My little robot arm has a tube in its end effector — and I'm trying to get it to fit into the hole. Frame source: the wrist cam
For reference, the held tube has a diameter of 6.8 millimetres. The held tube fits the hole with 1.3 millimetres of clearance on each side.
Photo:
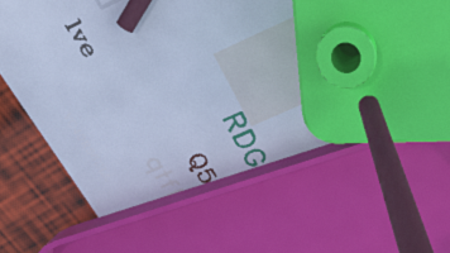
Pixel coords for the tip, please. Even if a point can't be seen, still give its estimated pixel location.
[368, 105]
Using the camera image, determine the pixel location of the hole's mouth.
[345, 57]
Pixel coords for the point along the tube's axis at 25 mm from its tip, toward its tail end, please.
[378, 134]
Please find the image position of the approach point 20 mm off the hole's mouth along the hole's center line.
[341, 70]
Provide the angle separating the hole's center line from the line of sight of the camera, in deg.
11
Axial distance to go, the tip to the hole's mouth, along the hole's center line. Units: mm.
Hard to tell when looking along the axis: about 0 to 15 mm. A side view would settle it.
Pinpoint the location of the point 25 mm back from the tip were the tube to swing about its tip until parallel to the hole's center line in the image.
[365, 127]
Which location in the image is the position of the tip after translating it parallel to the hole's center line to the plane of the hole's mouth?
[369, 104]
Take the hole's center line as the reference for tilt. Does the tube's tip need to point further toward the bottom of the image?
Yes
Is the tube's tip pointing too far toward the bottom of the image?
No
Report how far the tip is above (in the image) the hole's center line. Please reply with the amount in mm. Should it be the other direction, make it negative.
-14
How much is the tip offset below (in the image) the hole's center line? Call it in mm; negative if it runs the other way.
14
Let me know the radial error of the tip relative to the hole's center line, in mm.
16
